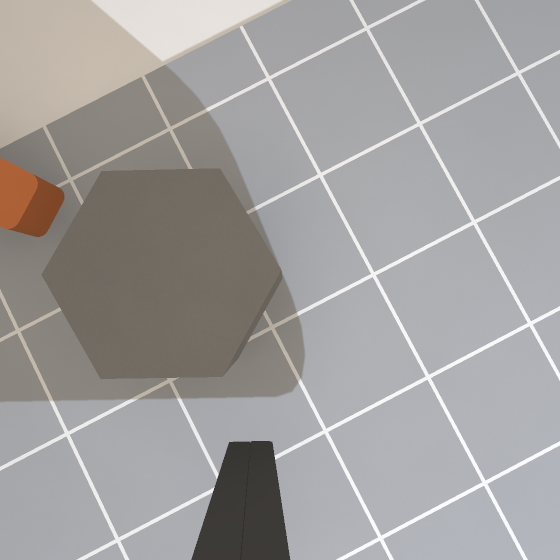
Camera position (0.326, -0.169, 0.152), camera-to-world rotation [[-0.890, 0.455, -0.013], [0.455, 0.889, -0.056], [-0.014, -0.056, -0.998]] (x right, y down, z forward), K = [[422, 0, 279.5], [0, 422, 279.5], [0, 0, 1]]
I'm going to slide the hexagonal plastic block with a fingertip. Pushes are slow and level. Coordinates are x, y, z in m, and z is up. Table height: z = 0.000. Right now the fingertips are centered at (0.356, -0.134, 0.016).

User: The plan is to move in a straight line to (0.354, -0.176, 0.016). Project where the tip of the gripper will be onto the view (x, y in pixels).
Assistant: (199, 324)

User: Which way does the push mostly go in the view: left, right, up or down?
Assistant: up

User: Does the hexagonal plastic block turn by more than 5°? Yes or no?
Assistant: No

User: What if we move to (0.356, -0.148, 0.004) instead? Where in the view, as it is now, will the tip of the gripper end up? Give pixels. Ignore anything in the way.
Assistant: (236, 399)

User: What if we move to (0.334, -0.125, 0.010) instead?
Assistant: (325, 435)
